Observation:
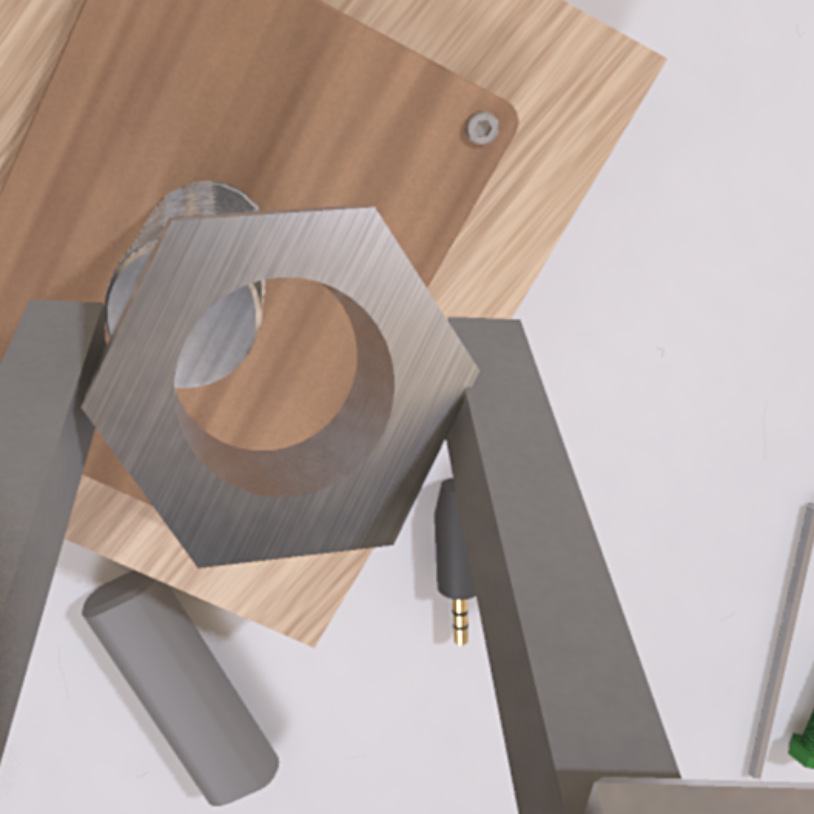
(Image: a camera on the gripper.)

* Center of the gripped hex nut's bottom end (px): [265, 358]
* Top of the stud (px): [181, 316]
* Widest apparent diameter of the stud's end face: 149 px
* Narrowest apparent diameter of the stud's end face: 139 px
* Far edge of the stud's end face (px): [168, 383]
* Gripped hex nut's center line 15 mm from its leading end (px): [283, 384]
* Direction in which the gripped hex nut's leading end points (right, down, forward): [-0.15, -0.08, 0.99]
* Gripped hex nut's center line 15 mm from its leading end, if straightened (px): [261, 413]
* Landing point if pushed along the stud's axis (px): [267, 320]

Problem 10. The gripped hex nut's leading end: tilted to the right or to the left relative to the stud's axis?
Left

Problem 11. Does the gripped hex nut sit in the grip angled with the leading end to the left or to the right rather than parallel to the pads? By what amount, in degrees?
Left, 8 degrees

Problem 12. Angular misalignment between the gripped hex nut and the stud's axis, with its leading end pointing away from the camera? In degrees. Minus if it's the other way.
12
